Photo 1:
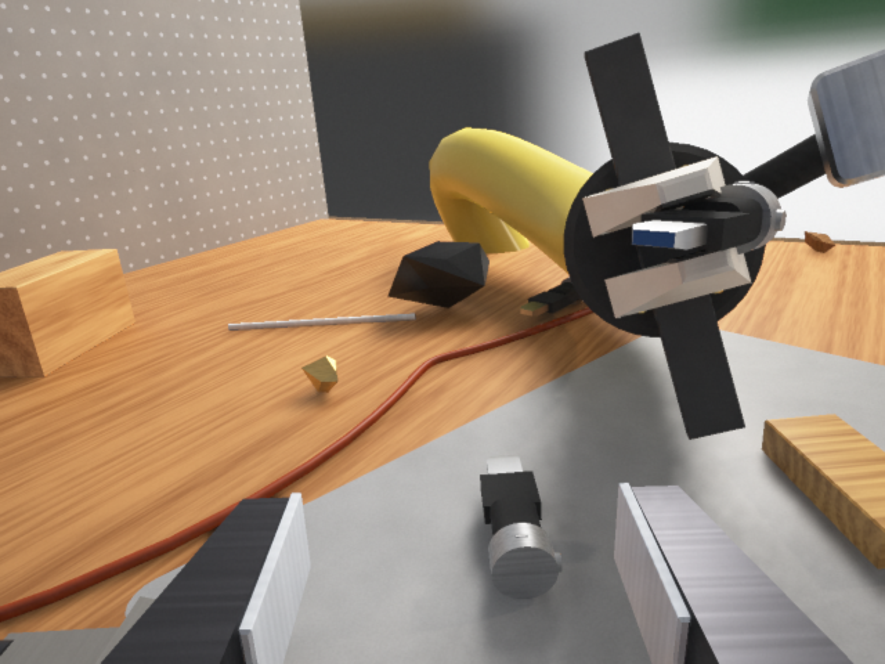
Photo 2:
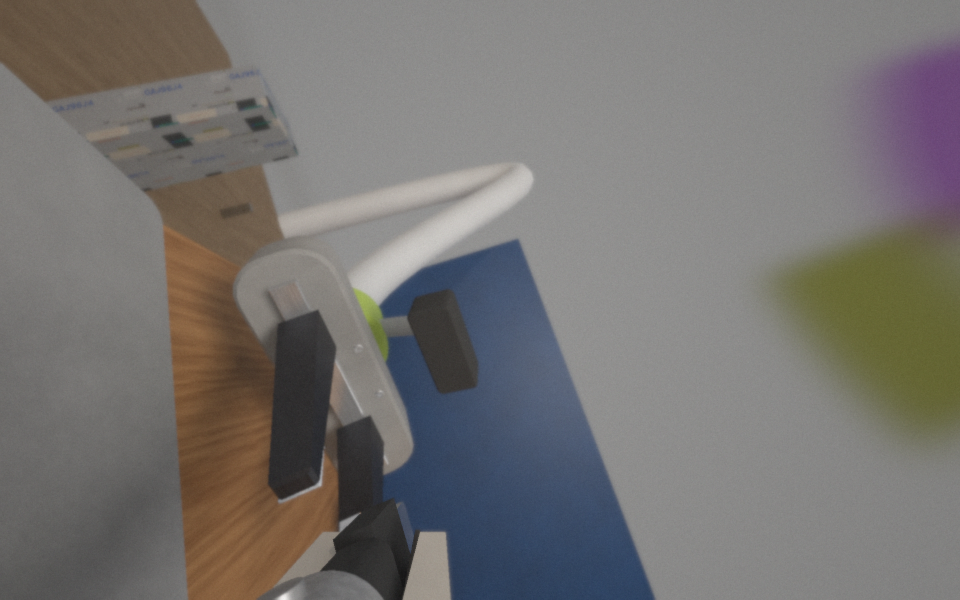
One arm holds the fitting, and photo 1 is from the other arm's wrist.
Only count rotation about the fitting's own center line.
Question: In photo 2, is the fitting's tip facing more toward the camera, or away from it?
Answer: Away
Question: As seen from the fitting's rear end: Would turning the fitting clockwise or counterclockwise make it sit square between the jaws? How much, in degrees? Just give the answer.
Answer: 21 degrees clockwise
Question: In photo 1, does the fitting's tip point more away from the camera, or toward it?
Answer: Toward
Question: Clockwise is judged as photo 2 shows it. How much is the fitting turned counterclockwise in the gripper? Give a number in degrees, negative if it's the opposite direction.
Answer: 21
